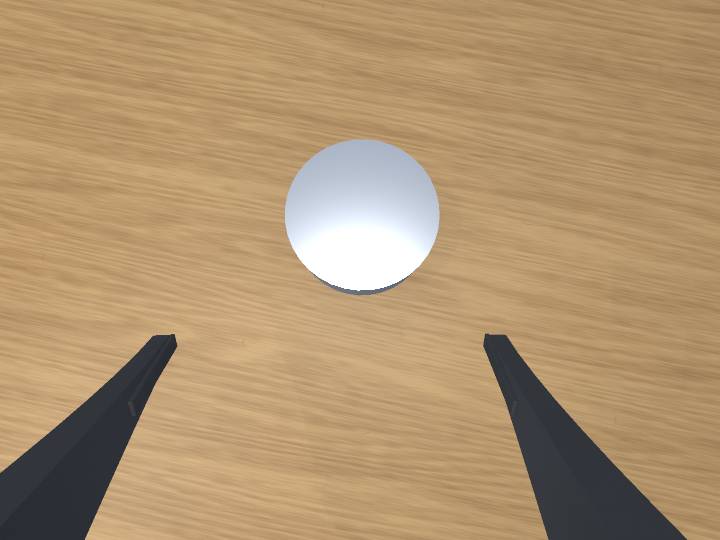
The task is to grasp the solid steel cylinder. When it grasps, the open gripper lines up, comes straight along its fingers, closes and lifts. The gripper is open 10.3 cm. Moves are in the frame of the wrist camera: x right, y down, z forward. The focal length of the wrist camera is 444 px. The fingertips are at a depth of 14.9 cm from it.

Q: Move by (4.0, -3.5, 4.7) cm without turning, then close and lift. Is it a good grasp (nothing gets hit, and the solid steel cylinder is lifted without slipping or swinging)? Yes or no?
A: No

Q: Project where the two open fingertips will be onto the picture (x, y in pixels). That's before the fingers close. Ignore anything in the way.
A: (311, 243) and (545, 243)
